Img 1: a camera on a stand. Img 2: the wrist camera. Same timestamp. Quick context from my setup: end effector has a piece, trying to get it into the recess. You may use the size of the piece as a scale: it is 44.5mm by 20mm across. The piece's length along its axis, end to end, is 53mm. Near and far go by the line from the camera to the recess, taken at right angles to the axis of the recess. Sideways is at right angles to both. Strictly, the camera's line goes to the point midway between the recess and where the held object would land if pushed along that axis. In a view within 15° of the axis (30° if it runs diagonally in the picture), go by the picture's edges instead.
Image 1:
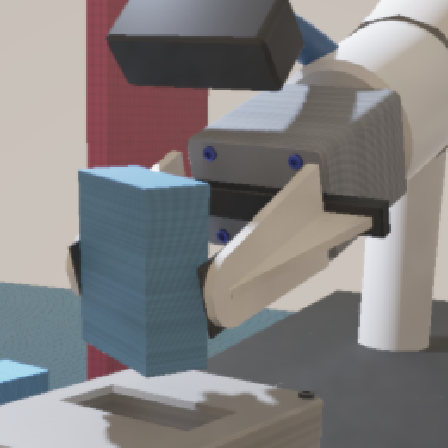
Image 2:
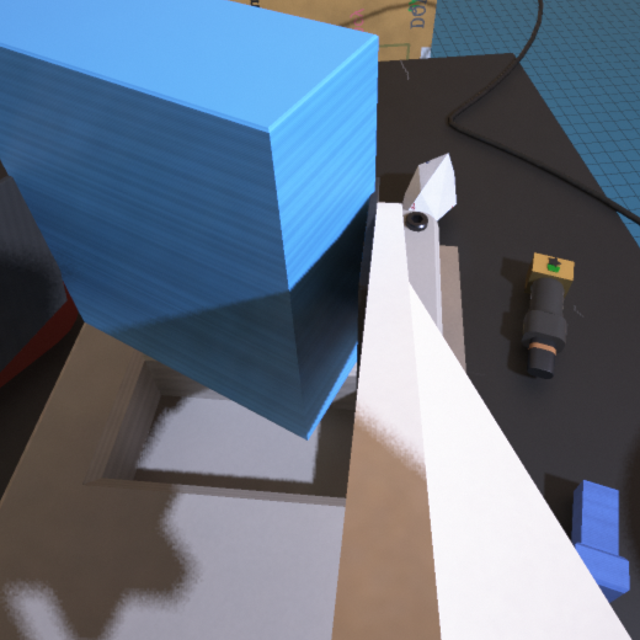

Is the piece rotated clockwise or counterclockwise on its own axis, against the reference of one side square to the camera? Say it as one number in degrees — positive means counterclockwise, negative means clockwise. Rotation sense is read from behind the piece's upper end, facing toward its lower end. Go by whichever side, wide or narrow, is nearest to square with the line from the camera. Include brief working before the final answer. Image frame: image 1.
Across its lower end, its midline runs from (112, 358) to (170, 349)
Square to the camera, that would run from (109, 353) to (174, 353)
So it's rolled about 27° counterclockwise
So: 27

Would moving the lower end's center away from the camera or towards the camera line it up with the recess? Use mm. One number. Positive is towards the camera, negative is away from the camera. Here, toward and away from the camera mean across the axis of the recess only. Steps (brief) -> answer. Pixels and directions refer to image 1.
Image 1: lower end at (142, 353), recess at (146, 406)
Image 2: lower end at (226, 330), recess at (249, 419)
Let g be the gap along the axis, d the offset away from image 1's camera, and s the offset to the right in image 1
s ≈ -1.7 mm
In image 1 it looks 15.9 mm out along the axis: 0.96 g + 0.28 d = 15.9
In image 2 it looks 14.8 mm out along the axis: 0.44 g - 0.87 d - 0.22 s = 14.8
Solving: g = 18.6 mm, d = -7.2 mm
So: -7.2

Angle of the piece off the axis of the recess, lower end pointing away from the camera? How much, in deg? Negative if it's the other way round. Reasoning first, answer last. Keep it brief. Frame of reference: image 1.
If it were straight, the piece would be seen about 77° from end-on
It's seen about 73° from end-on
Its upper end leans 77 - 73 = 4° towards the camera, so its lower end points away from the camera
So: 4

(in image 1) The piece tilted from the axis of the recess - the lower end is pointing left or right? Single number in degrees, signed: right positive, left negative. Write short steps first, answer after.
Lower end at (142, 353)
50 mm back along its center line: (141, 188)
If it were straight, that would be at (143, 187)
The difference has a component of 2.7 px left
At about 3.45 px/mm, that's 2.7 / 3.45 = 0.8 mm
Its upper end leans asin(0.8 / 50) = 1° that way, so its lower end points right
So: 1

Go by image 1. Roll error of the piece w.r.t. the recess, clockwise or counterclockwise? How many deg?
Clockwise, 24°

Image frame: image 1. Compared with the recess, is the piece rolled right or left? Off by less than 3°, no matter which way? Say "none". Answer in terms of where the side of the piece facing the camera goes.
Left

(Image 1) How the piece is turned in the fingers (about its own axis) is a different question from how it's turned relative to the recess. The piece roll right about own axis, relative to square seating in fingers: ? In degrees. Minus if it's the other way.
-24
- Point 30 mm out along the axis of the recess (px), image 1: (148, 312)
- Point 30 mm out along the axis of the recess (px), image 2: (226, 329)
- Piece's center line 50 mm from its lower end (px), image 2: (156, 57)
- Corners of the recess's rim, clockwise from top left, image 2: (142, 355), (381, 373), (375, 496), (98, 473)
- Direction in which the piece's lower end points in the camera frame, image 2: [0.00, 0.74, 0.67]
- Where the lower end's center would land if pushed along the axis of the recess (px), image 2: (239, 384)
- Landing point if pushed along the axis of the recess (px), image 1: (141, 412)
